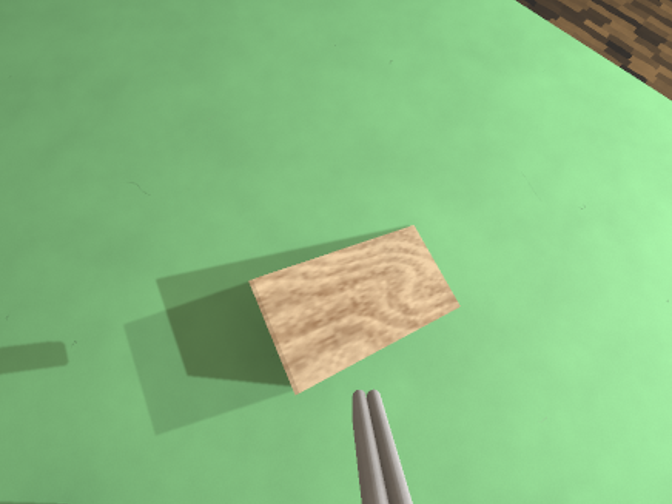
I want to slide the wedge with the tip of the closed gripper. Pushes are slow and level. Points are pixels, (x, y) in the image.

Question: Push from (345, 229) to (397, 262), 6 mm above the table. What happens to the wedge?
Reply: It slides, and turns clockwise by about 25° (seen from above).

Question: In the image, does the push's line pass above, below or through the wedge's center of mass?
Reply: Above it

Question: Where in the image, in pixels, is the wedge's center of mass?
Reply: (339, 309)

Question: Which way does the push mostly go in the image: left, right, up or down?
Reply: right
